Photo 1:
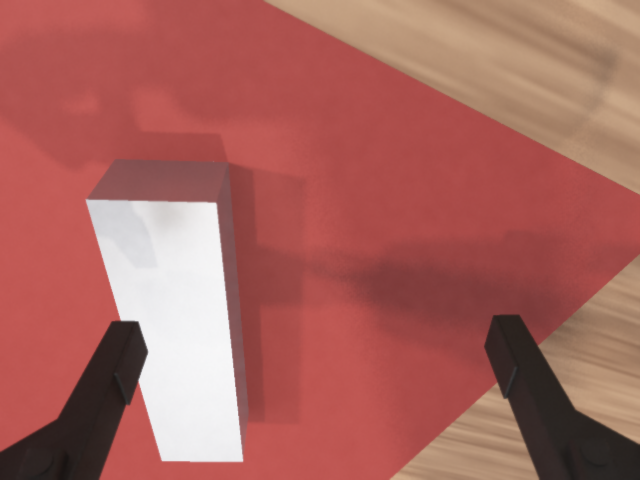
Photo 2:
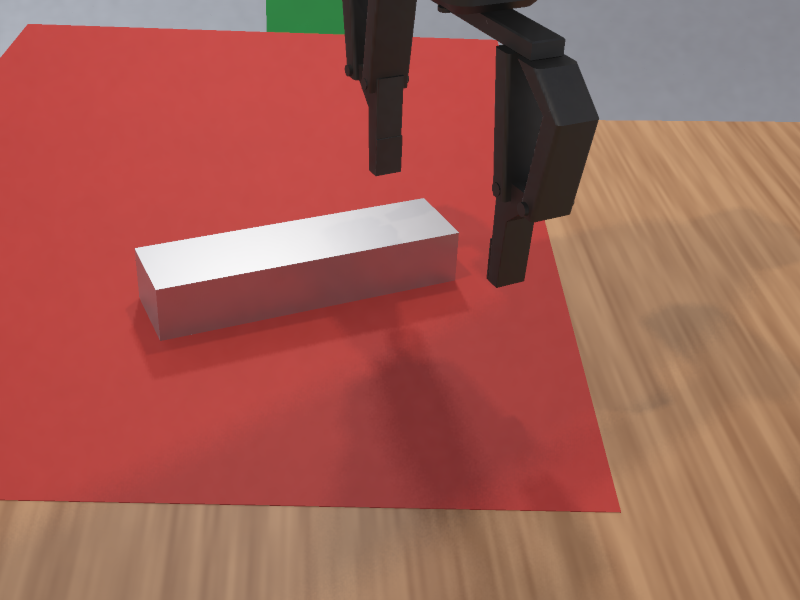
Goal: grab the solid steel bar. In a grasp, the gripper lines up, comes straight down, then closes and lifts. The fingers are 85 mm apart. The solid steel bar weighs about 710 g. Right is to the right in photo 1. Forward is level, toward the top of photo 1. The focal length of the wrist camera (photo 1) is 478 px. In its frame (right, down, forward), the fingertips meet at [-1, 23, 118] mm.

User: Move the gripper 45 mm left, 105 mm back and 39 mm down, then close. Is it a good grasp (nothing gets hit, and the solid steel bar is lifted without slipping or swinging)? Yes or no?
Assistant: No

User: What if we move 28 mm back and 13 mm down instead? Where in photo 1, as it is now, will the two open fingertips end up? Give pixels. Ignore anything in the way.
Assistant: [176, 368] and [456, 363]

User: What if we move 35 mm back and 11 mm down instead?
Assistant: [178, 387] and [454, 382]

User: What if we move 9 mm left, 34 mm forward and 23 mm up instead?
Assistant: [7, 301] and [521, 293]

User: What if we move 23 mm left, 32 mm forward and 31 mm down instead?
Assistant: [61, 160] and [391, 156]

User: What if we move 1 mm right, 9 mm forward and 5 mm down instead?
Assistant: [144, 294] and [492, 288]
